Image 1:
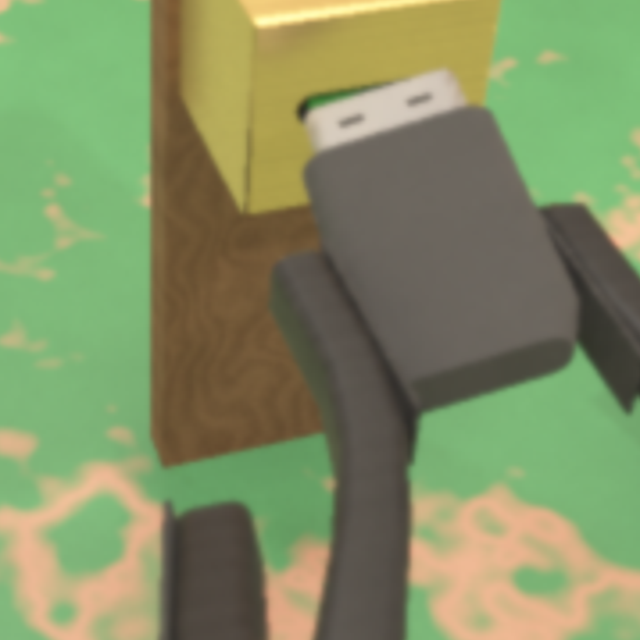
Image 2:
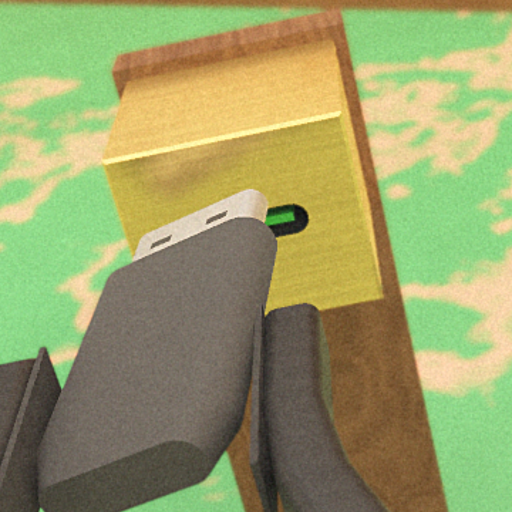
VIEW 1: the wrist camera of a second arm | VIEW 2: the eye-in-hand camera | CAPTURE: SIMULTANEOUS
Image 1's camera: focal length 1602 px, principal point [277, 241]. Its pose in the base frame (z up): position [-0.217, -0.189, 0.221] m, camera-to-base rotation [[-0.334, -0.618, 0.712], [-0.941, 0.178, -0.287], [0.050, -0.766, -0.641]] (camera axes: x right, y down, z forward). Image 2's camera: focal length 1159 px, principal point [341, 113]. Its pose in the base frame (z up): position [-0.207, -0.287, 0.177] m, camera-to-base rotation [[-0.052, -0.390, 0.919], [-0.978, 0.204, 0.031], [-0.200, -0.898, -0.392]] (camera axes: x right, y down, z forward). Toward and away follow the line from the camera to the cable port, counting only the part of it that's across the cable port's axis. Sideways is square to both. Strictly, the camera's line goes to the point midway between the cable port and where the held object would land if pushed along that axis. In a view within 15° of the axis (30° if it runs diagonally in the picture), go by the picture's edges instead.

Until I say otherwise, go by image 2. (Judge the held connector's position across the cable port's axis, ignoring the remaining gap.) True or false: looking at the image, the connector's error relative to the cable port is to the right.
False
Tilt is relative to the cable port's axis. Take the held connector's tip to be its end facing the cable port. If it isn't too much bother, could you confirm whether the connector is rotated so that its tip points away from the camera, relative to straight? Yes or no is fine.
No
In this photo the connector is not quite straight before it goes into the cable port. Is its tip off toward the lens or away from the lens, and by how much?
Toward the lens, 7°
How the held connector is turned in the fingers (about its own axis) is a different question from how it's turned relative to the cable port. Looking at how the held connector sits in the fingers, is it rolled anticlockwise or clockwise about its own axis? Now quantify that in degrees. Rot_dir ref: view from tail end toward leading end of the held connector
18 degrees anticlockwise
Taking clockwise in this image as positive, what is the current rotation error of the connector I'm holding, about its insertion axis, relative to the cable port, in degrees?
-17°
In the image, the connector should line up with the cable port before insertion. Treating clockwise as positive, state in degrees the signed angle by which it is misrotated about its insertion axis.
-17°
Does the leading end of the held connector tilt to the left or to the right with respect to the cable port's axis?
Right
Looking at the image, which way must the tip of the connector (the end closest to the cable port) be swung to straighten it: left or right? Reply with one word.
left
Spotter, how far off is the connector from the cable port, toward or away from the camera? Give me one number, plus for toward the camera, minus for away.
+6 mm
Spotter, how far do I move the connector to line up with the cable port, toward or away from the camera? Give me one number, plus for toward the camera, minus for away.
-6 mm
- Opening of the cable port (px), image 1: [367, 100]
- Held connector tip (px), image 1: [380, 101]
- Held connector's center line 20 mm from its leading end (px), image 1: [421, 209]
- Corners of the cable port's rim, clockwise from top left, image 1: [297, 96], [438, 73], [434, 104], [295, 127]
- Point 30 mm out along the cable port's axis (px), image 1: [460, 239]
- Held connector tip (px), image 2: [203, 223]
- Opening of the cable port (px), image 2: [240, 229]
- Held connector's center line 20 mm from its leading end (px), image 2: [174, 319]
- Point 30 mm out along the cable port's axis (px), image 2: [232, 350]
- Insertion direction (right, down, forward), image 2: [-0.05, -0.39, 0.92]
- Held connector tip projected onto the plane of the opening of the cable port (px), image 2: [207, 189]
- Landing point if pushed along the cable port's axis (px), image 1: [350, 57]
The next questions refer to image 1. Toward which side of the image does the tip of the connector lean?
Right
